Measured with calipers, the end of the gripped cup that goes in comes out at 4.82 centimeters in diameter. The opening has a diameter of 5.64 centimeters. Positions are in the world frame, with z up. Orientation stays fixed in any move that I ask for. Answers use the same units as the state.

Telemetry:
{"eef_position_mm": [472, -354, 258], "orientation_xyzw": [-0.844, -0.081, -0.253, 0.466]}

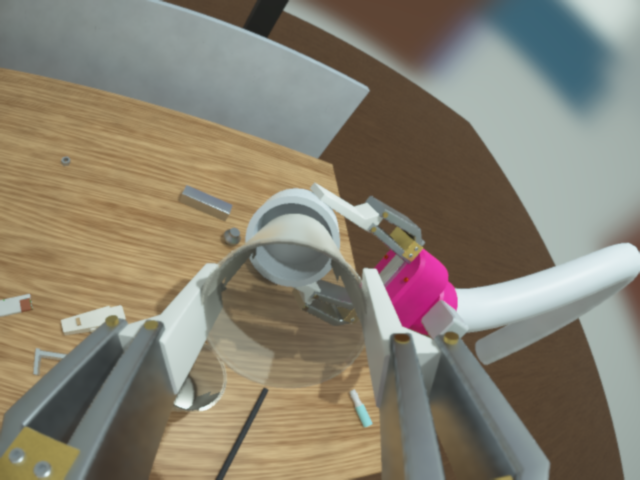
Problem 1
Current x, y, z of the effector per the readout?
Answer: [472, -354, 258]

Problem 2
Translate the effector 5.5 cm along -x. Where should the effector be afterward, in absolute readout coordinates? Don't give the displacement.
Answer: [417, -354, 258]

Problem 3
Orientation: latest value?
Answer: [-0.844, -0.081, -0.253, 0.466]
